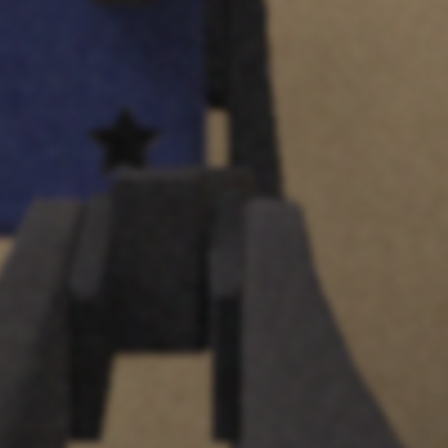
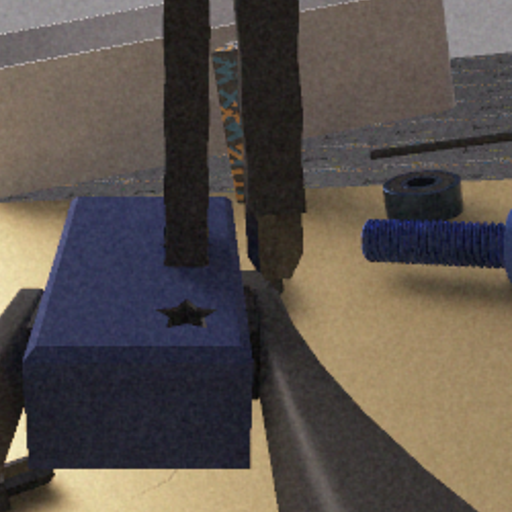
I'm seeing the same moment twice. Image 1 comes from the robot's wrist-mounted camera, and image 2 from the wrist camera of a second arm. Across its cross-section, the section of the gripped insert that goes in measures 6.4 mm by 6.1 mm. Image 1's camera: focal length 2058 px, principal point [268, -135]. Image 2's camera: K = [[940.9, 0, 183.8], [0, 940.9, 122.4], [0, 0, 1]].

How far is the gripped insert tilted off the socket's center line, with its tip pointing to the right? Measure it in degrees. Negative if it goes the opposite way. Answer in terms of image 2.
4
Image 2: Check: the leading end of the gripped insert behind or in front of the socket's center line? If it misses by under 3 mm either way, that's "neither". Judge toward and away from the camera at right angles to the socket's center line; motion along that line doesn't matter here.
In front
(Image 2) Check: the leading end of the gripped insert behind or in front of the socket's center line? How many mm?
7.6 mm in front
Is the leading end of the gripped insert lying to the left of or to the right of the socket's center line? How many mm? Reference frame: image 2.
10.7 mm right
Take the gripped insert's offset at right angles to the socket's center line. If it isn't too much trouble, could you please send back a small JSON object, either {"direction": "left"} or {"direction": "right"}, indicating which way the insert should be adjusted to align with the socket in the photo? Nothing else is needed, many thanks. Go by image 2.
{"direction": "left"}
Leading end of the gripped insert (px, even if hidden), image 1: [230, 231]
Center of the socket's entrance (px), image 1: [125, 144]
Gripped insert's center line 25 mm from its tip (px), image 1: [204, 243]
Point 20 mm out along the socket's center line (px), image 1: [111, 144]
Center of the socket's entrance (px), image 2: [186, 314]
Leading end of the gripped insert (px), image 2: [276, 272]
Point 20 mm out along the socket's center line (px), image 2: [186, 164]
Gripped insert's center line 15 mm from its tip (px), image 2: [270, 148]
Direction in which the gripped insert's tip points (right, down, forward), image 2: [0.07, 0.95, 0.29]
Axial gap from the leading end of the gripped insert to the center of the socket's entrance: 9.8 mm
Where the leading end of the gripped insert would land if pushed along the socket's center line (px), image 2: [274, 349]
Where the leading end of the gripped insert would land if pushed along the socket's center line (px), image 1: [231, 227]
